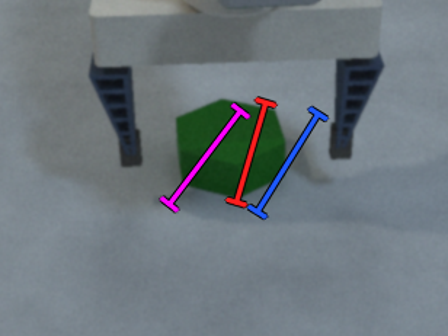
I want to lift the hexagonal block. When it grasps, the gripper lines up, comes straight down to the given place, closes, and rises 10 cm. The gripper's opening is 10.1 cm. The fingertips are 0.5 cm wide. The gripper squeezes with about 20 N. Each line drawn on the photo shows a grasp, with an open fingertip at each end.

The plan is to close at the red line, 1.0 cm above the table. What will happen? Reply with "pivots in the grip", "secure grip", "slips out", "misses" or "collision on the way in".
secure grip
